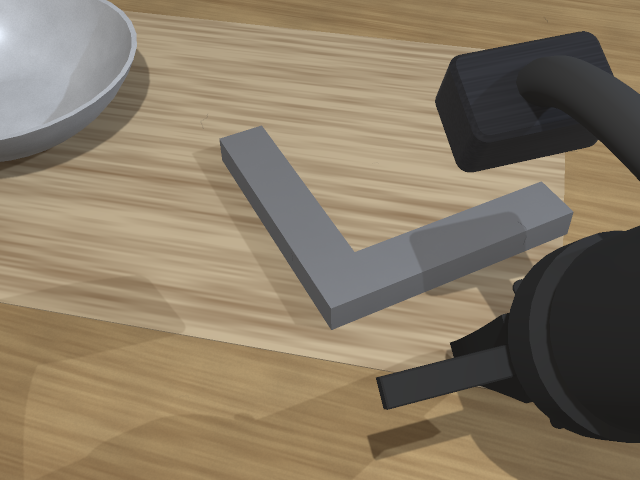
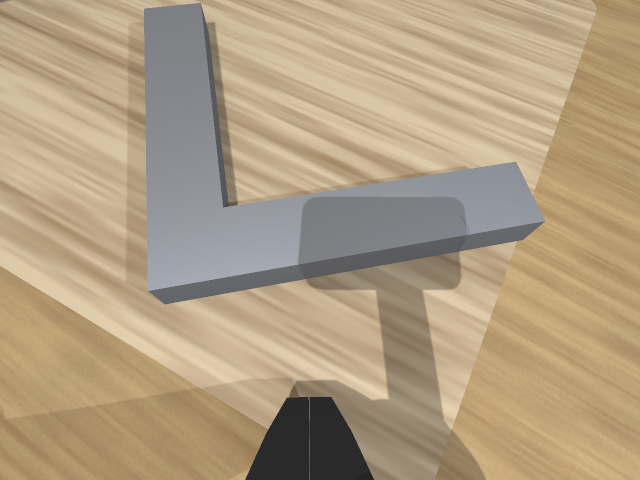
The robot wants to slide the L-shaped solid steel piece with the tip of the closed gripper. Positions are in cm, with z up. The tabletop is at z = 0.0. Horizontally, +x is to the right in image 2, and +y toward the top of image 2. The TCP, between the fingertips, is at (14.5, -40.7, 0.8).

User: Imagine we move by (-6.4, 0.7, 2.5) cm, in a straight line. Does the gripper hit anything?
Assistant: No
